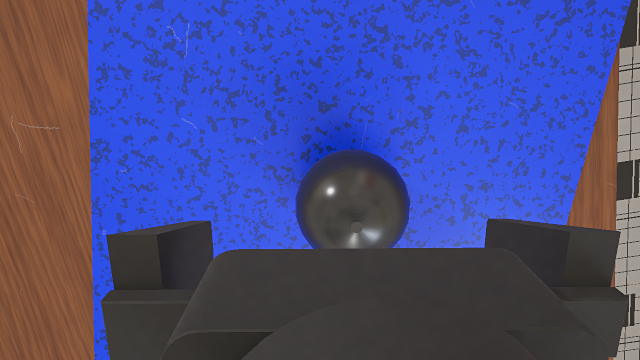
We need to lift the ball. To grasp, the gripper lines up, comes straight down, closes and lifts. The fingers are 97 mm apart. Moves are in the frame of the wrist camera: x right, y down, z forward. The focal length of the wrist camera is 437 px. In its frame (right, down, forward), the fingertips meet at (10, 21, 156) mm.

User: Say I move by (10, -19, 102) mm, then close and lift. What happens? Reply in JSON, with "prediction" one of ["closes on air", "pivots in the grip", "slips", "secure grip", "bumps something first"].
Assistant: {"prediction": "secure grip"}
